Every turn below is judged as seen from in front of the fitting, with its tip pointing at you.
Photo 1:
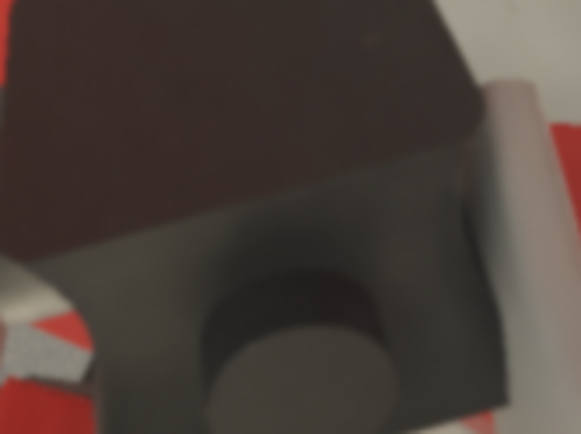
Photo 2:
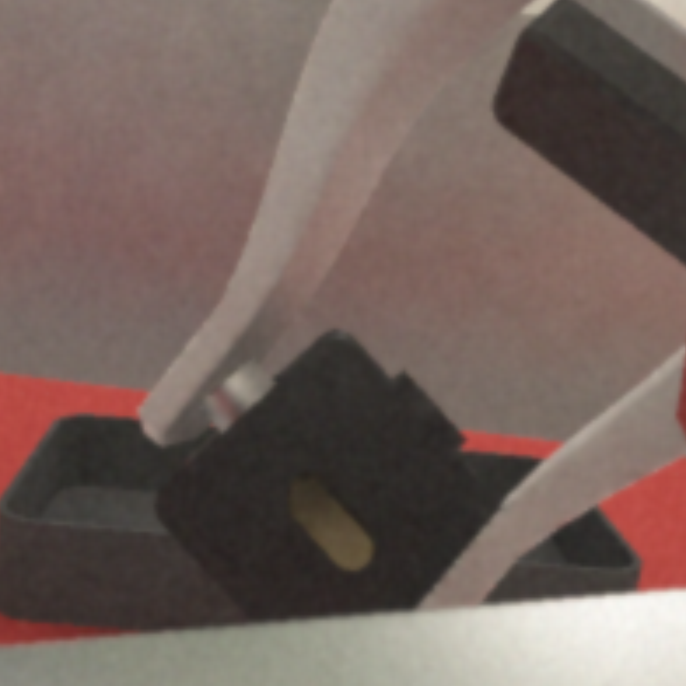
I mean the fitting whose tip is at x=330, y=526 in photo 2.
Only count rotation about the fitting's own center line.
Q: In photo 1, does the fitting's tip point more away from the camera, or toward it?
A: away

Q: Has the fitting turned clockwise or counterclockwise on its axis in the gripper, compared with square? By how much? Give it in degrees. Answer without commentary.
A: 8° clockwise
